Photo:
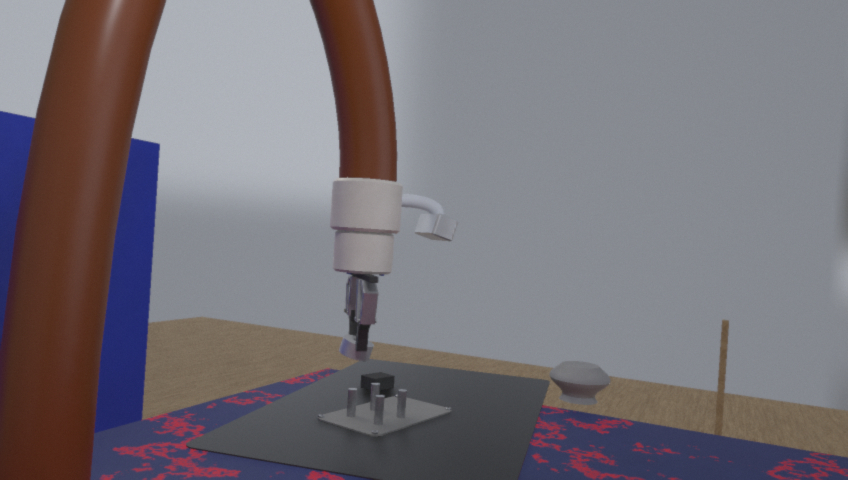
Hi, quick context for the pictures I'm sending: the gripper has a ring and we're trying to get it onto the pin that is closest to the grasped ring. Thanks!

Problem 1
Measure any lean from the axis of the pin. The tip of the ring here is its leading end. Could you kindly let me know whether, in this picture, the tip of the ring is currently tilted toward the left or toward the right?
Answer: The tip is tilted toward the left.
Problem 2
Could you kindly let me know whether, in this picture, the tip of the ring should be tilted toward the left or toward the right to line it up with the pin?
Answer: The tip should be tilted toward the right.
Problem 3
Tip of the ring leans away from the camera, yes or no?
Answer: Yes
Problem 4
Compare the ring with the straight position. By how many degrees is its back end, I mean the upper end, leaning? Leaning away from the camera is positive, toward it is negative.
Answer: -6°
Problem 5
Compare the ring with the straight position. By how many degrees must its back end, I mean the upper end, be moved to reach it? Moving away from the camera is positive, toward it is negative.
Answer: +6°
